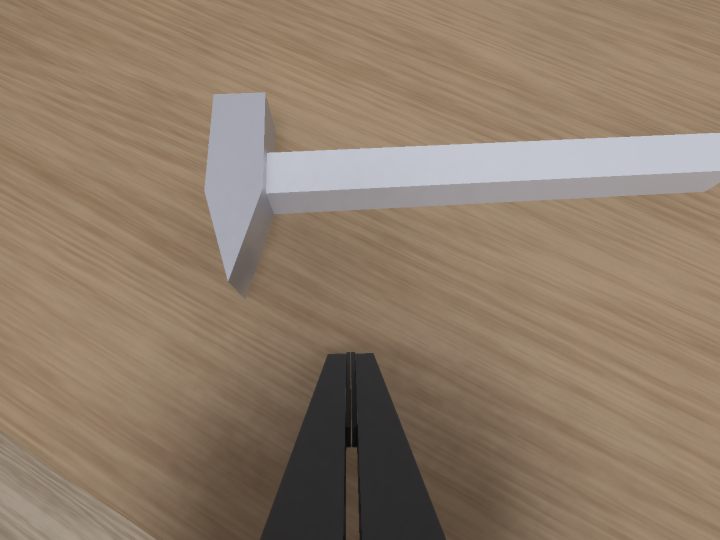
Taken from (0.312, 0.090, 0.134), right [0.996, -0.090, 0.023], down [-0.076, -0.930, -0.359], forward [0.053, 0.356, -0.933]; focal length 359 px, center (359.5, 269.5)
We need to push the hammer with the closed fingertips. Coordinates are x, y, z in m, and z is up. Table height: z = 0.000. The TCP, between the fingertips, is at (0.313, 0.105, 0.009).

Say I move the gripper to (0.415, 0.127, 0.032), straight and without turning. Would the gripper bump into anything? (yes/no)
no
